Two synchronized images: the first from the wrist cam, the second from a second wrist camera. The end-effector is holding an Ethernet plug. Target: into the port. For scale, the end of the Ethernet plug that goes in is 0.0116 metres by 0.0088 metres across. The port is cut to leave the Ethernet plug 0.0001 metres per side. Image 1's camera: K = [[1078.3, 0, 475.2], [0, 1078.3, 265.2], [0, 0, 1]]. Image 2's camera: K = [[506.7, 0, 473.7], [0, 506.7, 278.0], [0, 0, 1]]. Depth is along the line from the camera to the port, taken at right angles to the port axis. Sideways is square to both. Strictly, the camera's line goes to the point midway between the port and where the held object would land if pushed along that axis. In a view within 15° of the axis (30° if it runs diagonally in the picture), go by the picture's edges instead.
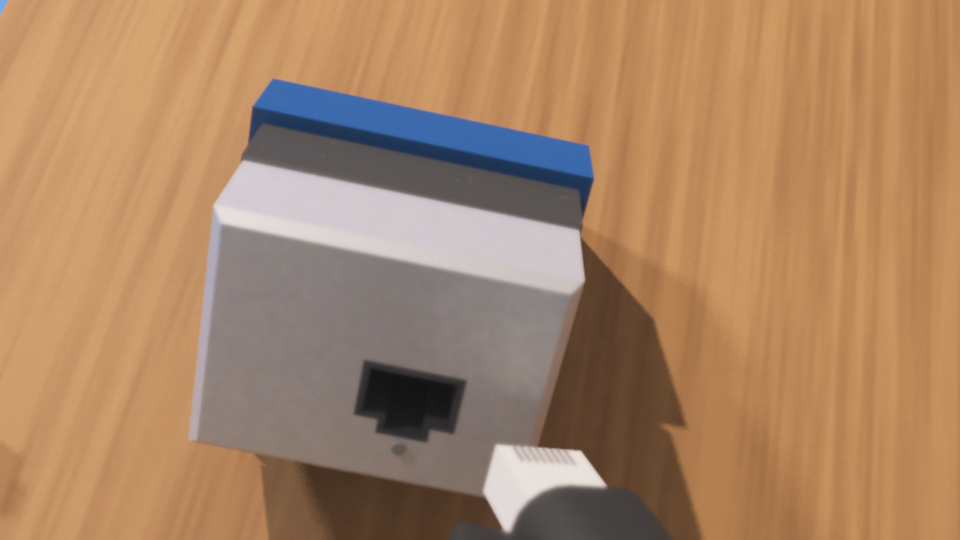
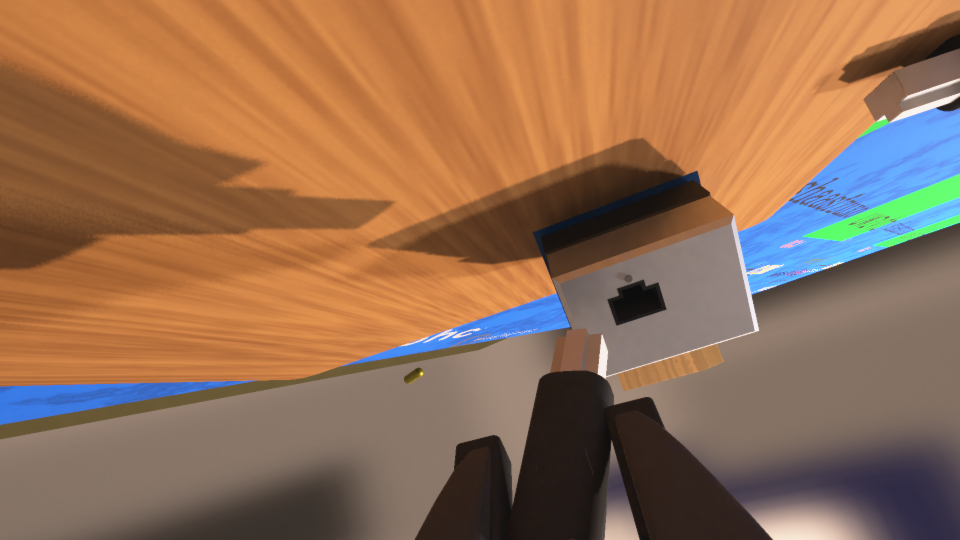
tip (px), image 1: [531, 470]
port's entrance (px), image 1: [409, 397]
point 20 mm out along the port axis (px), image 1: [393, 491]
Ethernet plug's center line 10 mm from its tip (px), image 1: [559, 514]
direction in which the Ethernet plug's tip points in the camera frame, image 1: [-0.28, -0.35, 0.89]
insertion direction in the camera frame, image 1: [0.04, -0.44, 0.90]
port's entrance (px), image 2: [636, 304]
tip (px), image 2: [582, 343]
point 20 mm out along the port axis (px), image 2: [658, 346]
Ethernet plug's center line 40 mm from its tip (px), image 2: [562, 489]
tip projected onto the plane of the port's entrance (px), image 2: [576, 323]
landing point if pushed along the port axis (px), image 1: [531, 423]
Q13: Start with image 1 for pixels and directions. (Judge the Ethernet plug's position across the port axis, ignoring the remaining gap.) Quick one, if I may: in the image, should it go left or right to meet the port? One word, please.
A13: left
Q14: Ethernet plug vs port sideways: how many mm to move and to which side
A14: 16.5 mm, left
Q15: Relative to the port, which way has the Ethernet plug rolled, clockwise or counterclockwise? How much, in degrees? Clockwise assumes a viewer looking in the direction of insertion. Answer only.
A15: clockwise, 3°
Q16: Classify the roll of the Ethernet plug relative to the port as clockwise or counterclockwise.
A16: clockwise
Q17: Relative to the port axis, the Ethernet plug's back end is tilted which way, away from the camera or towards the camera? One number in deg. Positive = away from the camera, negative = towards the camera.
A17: -6
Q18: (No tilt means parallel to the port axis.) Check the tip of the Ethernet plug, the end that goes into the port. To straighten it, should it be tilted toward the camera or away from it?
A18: Toward the camera
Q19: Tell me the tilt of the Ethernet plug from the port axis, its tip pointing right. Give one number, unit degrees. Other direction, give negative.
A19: -18
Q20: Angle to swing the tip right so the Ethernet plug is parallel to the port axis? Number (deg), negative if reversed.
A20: 18
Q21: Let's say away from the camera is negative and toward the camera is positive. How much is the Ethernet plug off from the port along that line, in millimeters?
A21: -2.6 mm
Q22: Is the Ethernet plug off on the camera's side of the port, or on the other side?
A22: the other side
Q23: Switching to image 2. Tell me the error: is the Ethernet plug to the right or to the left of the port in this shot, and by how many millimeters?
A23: To the left, 16.7 millimeters
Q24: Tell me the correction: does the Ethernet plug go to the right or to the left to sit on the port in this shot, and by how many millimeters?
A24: To the right, 16.7 millimeters
